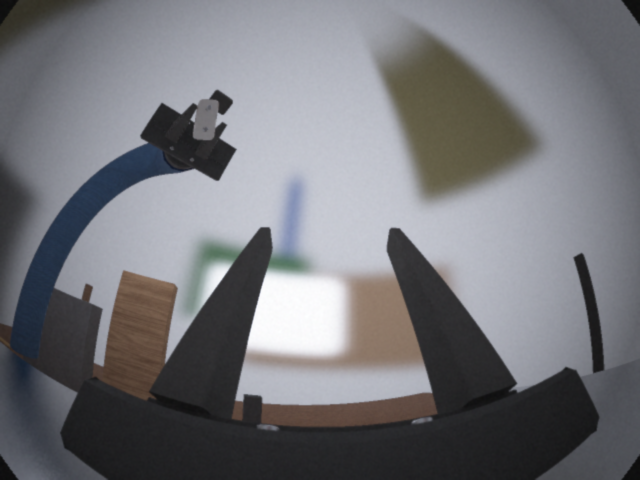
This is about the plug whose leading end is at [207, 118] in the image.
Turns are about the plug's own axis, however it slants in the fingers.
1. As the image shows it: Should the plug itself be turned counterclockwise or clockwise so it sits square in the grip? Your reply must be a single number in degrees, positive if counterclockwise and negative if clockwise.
-27
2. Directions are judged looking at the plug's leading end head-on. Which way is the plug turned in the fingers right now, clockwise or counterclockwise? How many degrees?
27° counterclockwise
